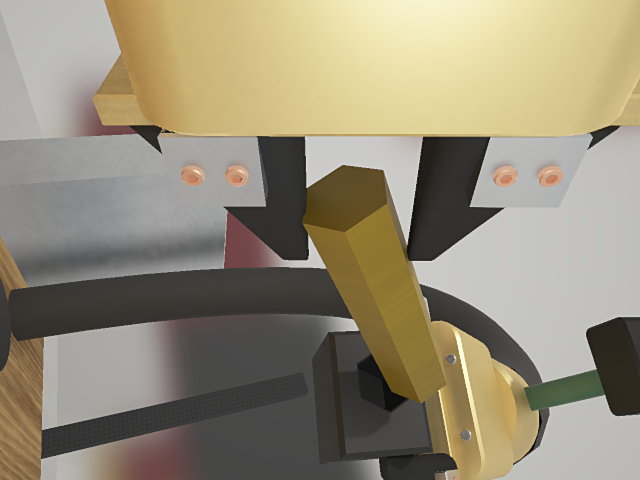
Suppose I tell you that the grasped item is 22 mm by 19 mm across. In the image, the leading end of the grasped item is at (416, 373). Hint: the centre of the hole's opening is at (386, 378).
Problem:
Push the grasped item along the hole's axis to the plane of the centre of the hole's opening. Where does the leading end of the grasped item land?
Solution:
(403, 381)

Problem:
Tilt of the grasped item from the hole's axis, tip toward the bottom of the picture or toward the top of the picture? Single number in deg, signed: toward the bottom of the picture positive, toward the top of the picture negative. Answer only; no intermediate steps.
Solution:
15

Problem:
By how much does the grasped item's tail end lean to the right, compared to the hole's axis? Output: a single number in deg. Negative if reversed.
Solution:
-27

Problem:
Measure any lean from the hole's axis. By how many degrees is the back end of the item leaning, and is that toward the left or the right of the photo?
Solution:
27°, toward the left.

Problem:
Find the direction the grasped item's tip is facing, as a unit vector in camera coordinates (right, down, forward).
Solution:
[0.32, 0.64, 0.70]

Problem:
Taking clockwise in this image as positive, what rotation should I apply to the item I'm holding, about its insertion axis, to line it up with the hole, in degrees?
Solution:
-4°

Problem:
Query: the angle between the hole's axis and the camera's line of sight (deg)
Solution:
19

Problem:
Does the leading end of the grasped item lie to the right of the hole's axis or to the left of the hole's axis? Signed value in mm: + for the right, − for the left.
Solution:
6.6

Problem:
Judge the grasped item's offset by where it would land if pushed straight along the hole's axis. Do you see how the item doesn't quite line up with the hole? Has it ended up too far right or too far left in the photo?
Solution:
It's ended up too far right.

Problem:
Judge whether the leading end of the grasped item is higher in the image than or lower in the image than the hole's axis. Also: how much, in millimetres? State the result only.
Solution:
1.0 mm lower

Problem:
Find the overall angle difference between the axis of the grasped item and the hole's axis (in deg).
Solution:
32
